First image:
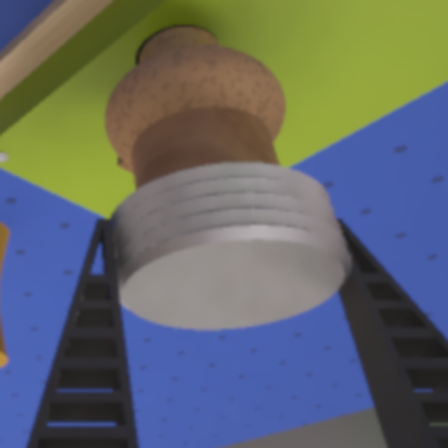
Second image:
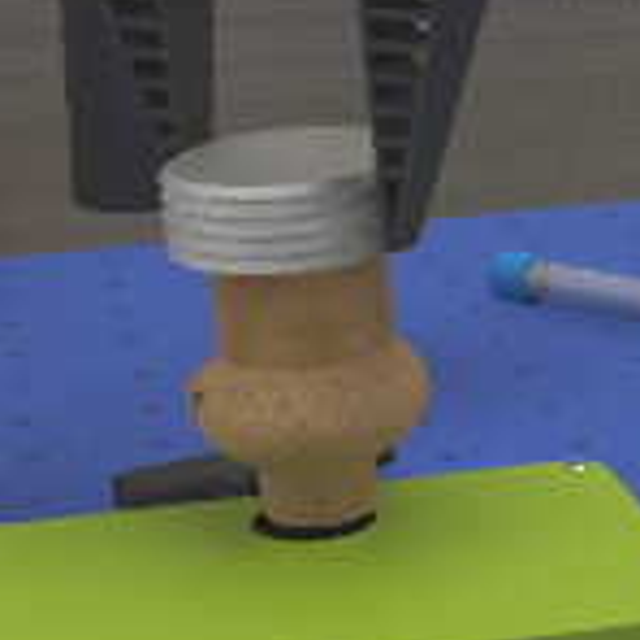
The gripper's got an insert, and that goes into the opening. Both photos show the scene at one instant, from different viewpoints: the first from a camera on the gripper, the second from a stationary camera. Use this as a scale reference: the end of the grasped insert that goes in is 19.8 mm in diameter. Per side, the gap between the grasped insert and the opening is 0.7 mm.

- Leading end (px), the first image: (179, 54)
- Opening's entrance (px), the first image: (177, 56)
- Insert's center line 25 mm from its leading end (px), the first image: (196, 135)
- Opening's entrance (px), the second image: (313, 519)
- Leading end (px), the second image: (321, 506)
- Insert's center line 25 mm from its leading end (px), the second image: (307, 364)
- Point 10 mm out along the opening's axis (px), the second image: (310, 462)
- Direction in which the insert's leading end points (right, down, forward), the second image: [0.08, 0.97, 0.21]
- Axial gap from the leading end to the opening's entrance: 1.6 mm
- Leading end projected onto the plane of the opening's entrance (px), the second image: (321, 515)
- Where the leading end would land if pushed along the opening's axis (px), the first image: (178, 49)

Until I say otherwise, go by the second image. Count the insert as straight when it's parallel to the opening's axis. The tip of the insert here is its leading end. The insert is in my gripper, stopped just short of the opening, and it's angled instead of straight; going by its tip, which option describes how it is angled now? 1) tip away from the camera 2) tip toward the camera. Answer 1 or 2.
1

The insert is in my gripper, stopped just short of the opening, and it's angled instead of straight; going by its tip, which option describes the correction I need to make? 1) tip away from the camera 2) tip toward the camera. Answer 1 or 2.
2
